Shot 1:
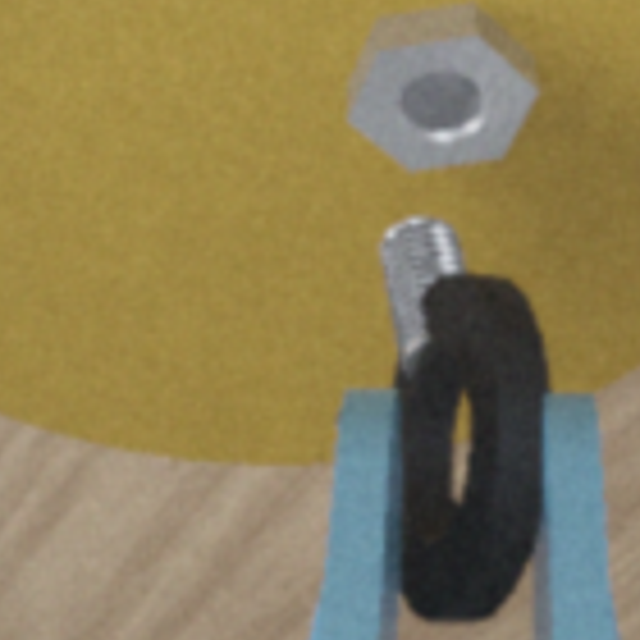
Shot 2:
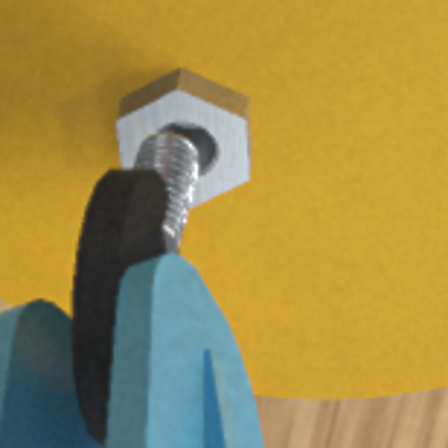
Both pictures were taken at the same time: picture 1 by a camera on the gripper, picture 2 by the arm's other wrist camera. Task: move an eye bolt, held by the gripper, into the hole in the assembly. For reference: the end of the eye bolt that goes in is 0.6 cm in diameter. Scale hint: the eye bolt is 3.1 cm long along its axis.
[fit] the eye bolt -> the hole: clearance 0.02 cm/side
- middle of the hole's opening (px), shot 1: (442, 105)
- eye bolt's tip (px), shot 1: (419, 243)
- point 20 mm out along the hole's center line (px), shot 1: (453, 308)
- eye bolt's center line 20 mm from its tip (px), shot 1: (462, 456)
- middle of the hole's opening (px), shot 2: (183, 150)
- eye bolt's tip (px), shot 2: (169, 155)
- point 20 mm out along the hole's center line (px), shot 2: (163, 285)
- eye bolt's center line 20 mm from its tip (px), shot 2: (127, 313)
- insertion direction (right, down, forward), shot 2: [0.07, -0.60, 0.80]
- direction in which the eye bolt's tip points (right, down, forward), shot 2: [0.15, -0.66, 0.74]
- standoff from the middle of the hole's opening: 9 mm
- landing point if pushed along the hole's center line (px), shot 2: (177, 100)
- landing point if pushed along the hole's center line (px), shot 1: (416, 160)

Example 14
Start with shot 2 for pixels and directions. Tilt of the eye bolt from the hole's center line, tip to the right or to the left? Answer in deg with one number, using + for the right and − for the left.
+4

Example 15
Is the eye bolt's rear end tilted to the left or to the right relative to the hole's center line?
left

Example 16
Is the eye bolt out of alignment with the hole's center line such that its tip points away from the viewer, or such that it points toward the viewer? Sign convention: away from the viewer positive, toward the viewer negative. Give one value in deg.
-6

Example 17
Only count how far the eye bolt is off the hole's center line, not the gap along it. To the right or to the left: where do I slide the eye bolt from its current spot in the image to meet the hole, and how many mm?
To the right, 1 mm

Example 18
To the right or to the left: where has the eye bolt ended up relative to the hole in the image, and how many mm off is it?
To the left, 1 mm

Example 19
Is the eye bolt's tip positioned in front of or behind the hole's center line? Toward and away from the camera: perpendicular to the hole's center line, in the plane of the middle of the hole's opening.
in front

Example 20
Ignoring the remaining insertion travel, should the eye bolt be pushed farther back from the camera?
Yes.

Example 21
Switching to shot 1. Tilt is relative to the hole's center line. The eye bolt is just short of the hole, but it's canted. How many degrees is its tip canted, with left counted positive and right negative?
+6°

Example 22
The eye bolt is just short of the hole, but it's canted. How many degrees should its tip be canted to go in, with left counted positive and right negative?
-6°

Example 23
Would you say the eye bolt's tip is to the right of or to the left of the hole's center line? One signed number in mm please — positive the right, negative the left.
-2

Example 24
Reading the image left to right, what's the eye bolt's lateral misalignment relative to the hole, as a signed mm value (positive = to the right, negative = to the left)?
-2 mm
